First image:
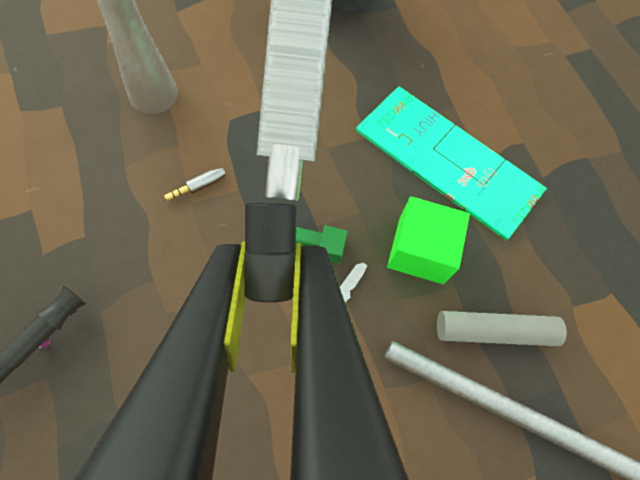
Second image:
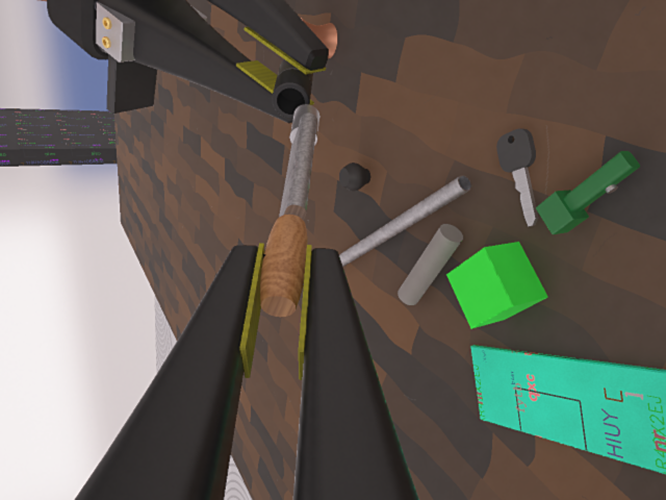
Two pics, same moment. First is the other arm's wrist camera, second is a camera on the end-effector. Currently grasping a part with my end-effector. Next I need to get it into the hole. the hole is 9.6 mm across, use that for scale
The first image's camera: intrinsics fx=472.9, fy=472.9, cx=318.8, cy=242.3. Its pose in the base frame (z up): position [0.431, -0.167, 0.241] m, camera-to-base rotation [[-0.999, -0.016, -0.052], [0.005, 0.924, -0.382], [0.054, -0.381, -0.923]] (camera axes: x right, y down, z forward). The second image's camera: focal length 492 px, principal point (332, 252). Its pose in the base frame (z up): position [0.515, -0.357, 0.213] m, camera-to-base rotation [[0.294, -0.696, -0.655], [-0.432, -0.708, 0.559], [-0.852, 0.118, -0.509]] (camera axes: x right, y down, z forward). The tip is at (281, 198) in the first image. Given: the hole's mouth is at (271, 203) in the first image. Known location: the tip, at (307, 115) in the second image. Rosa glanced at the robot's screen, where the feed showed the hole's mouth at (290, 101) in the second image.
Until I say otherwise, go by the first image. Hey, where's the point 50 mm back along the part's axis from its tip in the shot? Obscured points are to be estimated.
(301, 3)
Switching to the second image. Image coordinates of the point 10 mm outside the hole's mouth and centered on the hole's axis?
(288, 115)
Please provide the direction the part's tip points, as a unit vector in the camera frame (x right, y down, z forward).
[0.05, -0.74, 0.67]
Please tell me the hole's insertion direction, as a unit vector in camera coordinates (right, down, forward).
[0.02, -0.68, 0.73]
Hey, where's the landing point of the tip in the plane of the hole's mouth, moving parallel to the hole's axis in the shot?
(307, 113)
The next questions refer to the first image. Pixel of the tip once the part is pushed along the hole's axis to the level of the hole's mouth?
(281, 203)
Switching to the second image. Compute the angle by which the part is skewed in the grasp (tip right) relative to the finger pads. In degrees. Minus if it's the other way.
1
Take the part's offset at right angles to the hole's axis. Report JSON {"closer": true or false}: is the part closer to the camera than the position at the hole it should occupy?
{"closer": false}
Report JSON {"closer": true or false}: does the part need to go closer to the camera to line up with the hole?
{"closer": true}
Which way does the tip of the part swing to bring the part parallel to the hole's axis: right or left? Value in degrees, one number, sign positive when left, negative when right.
1
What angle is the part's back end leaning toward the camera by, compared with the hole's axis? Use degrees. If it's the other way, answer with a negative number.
-5
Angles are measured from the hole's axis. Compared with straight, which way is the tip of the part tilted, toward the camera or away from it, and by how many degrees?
Toward the camera, 5°
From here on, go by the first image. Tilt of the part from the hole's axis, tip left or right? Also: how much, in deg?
Left, 5°
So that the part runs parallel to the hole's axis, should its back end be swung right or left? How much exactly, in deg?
Left, 5°
